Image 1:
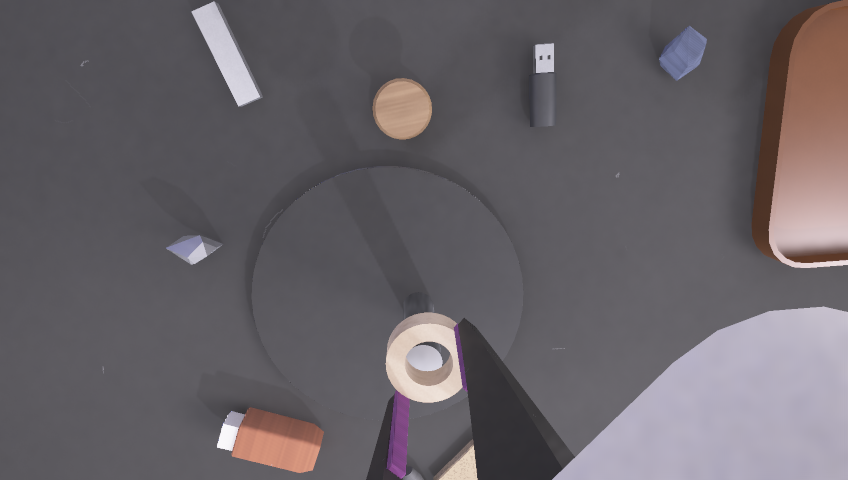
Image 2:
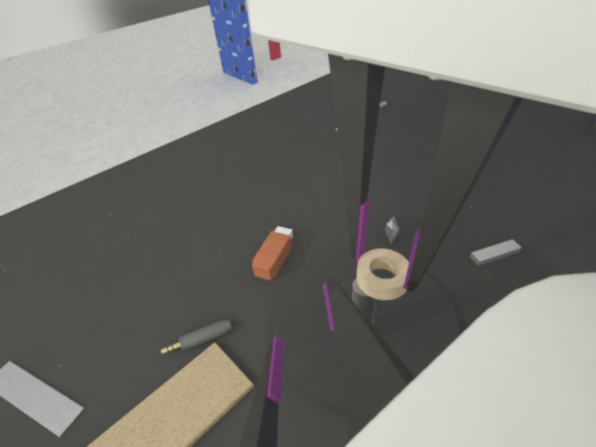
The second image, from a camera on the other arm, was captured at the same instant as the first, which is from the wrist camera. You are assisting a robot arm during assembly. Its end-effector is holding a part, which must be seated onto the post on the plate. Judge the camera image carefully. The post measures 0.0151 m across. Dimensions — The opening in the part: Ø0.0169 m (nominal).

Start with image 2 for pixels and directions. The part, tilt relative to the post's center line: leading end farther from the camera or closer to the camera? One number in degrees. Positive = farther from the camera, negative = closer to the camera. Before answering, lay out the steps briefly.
Leading end at [382, 279]
10 mm back along its center line: [384, 268]
If it were straight, that would be at [383, 268]
The difference has a component of 0.3 px farther from the camera
At about 1.34 px/mm, that's 0.3 / 1.34 = 0.2 mm
Its rear end leans asin(0.2 / 10) = 1° that way, so its leading end points closer to the camera
Answer: -1
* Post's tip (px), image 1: [422, 362]
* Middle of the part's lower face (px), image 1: [427, 350]
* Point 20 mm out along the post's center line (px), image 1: [425, 391]
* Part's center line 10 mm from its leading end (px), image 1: [428, 363]
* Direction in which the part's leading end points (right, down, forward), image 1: [-0.03, -0.23, 0.97]
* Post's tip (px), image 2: [365, 285]
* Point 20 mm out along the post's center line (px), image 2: [366, 263]
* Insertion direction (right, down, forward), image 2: [0.08, 0.74, 0.67]
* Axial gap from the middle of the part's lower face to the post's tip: 7.9 mm
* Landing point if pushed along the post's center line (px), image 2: [381, 287]
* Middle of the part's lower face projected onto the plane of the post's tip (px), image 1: [426, 340]
